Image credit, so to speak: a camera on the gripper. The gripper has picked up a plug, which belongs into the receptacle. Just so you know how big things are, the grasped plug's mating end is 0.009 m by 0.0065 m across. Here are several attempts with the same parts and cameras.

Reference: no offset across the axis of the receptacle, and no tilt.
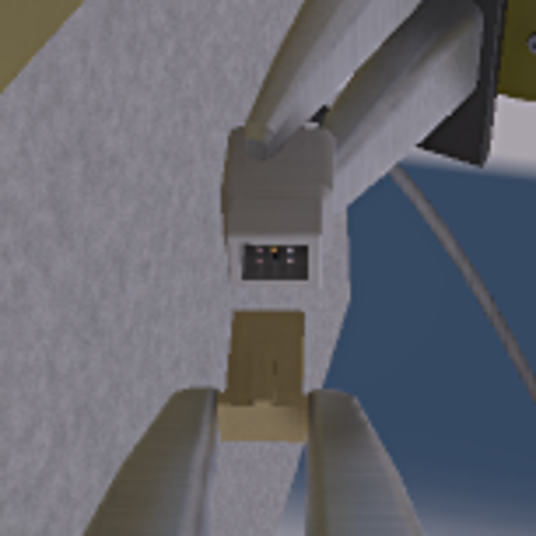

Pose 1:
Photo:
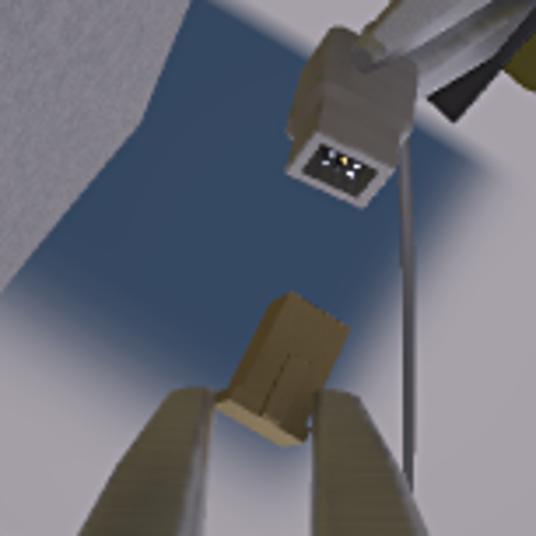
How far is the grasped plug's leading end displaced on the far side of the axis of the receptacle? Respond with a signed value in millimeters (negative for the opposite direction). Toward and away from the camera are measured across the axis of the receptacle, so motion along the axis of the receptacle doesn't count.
0.1
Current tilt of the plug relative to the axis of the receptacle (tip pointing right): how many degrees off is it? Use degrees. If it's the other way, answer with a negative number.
14
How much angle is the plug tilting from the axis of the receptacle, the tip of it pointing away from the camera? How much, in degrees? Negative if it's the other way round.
-15
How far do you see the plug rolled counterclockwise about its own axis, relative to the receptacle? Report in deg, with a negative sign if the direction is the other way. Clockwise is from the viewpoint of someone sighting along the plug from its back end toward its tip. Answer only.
-4
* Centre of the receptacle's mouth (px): (339, 171)
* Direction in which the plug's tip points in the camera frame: [0.40, -0.82, 0.40]
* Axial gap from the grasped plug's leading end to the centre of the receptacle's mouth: 25.2 mm

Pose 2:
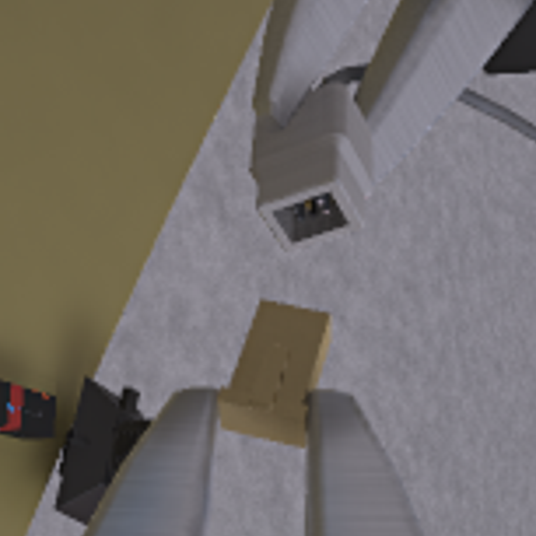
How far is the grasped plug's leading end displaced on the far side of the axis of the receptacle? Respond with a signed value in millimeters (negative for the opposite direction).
-1.1
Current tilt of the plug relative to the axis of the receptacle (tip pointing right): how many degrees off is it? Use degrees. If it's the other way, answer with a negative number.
13
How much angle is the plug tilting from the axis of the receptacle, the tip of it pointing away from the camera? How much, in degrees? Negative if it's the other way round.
-9
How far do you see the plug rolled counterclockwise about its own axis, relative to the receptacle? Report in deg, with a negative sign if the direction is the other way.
-26
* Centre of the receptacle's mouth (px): (310, 218)
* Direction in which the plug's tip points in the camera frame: [0.24, -0.77, 0.59]
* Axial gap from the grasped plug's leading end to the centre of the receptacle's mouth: 21.0 mm

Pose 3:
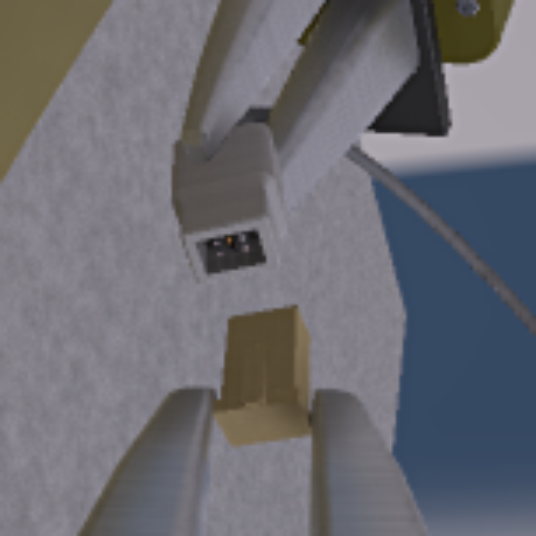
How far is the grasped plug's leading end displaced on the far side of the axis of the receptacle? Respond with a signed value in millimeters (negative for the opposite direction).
-3.8
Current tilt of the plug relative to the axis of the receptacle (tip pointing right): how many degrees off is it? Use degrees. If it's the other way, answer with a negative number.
6
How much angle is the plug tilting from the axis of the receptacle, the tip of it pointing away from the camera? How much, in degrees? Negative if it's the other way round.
-2
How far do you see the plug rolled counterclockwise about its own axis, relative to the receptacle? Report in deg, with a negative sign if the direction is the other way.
5
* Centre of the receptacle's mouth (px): (231, 252)
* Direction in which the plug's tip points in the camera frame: [0.01, -0.70, 0.71]
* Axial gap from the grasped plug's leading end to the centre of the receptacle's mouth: 19.3 mm

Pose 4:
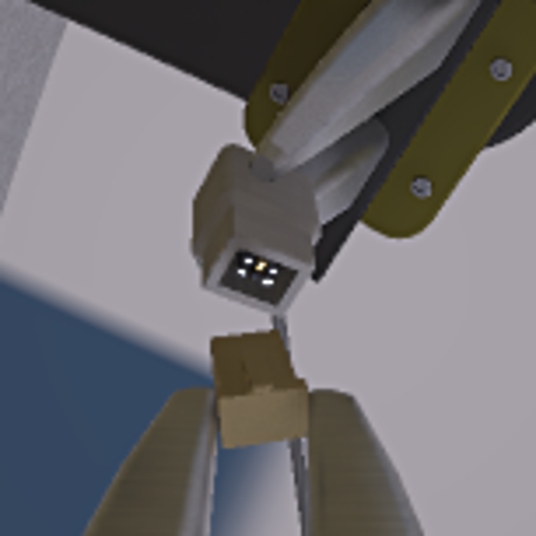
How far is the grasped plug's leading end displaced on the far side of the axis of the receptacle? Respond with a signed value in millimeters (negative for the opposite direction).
4.3
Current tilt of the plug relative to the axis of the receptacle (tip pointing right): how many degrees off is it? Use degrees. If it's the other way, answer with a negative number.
-7
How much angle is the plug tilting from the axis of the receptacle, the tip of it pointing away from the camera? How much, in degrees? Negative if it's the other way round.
11
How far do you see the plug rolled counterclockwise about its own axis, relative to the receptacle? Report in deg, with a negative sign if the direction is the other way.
29
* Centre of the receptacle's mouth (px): (258, 277)
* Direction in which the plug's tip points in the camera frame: [-0.22, -0.41, 0.89]
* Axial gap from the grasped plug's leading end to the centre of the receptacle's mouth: 10.8 mm

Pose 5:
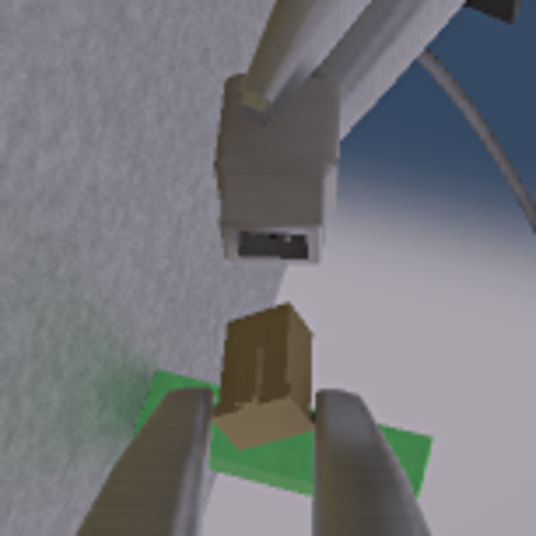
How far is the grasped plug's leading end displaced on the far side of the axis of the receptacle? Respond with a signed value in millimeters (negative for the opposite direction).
4.3
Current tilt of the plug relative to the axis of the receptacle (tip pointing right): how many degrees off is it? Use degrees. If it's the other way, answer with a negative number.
0
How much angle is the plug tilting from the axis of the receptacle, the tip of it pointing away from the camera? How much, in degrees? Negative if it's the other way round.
19
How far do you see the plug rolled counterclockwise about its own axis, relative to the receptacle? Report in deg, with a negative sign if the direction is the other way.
26
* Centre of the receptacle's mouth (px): (271, 245)
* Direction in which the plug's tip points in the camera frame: [0.01, -0.70, 0.71]
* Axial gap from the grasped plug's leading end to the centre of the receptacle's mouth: 9.4 mm

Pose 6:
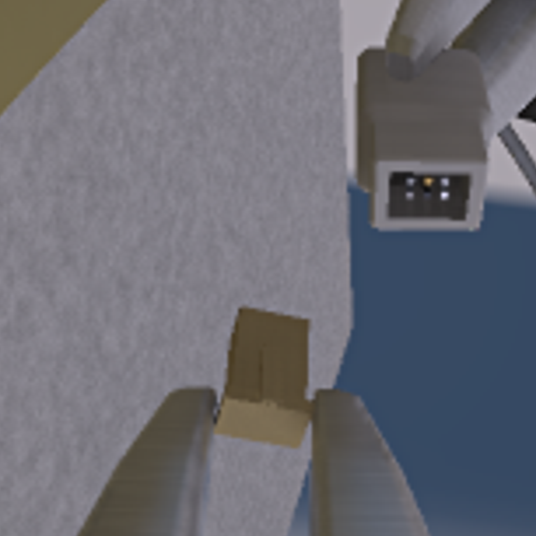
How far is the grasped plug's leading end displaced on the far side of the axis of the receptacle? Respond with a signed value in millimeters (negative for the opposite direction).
21.2
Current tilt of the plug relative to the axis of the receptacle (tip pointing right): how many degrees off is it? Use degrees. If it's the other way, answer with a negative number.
0
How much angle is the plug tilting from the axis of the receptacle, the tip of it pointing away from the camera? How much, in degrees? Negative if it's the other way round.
0
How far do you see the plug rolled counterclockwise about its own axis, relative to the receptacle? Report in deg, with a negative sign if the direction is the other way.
-15
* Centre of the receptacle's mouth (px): (428, 196)
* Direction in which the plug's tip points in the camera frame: [0.01, -0.68, 0.73]
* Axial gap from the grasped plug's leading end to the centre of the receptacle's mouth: 0.2 mm

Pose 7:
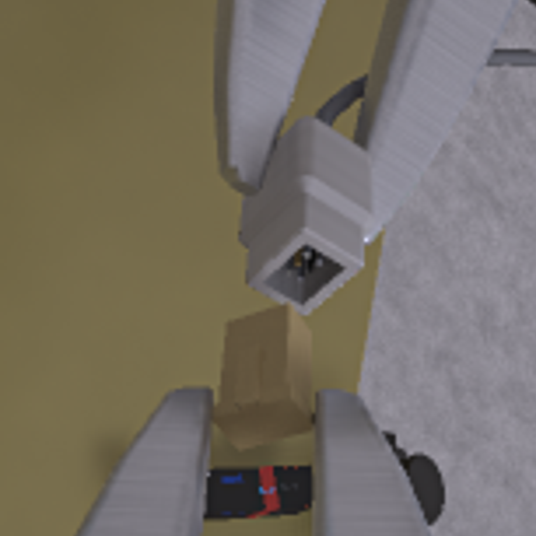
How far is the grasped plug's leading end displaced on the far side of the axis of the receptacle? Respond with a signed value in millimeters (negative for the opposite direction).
3.3
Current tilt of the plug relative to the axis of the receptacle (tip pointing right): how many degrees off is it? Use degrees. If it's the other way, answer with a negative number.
0
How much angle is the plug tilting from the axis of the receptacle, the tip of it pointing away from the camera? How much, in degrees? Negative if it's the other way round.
0
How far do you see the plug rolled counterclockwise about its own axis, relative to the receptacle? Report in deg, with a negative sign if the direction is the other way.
-26
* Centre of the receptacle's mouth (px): (303, 275)
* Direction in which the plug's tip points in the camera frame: [0.01, -0.70, 0.71]
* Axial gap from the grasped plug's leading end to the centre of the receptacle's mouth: 6.2 mm
